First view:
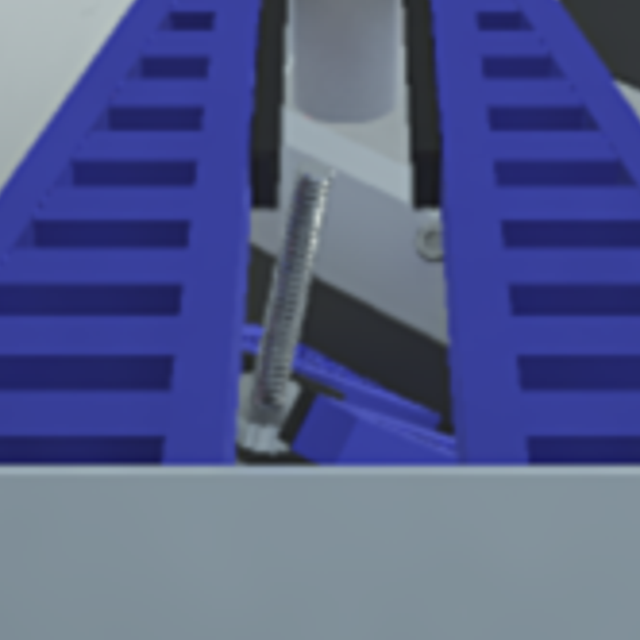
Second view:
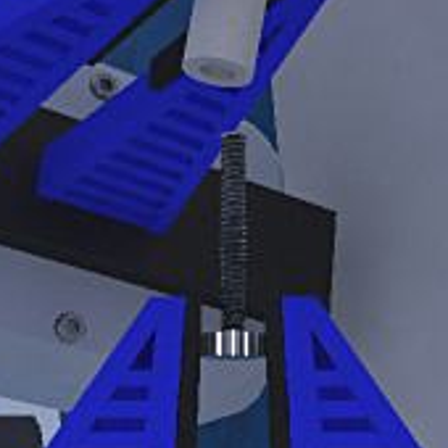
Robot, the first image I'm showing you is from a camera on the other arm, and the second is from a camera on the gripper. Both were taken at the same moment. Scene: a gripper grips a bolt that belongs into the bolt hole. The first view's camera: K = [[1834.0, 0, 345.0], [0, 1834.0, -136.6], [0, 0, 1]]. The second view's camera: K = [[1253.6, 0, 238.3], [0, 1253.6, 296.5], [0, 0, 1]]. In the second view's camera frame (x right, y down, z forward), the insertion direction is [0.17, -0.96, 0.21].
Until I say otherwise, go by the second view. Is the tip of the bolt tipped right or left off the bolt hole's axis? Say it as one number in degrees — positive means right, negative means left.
-10
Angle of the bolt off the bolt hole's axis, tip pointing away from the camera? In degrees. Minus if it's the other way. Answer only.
-4
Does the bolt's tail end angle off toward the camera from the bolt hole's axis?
No
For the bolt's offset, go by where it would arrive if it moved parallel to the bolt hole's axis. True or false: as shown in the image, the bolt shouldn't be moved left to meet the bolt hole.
False
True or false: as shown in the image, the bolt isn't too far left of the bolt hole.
True
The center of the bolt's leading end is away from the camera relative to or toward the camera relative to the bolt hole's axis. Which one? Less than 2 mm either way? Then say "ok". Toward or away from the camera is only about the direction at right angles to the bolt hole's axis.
ok
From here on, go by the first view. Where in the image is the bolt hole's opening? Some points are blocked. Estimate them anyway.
[345, 98]
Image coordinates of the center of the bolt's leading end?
[315, 168]
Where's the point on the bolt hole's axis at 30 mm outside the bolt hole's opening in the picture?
[345, 428]
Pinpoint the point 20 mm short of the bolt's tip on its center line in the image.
[271, 377]
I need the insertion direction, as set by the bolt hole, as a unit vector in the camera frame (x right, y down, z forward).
[0.00, -0.94, -0.35]
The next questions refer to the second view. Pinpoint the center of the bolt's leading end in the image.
[233, 134]
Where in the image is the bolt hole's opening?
[217, 72]
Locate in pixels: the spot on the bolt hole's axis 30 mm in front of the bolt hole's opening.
[169, 332]
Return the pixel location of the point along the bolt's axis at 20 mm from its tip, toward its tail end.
[233, 314]
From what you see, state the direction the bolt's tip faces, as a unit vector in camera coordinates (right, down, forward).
[0.00, -0.99, 0.14]
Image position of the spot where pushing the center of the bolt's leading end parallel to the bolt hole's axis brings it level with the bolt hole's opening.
[243, 75]
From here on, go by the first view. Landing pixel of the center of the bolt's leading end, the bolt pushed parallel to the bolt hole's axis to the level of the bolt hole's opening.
[314, 87]
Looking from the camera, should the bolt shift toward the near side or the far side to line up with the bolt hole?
Near side
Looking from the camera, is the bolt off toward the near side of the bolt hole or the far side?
Far side
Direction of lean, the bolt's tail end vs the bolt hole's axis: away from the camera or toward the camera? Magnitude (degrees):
Away, 1°
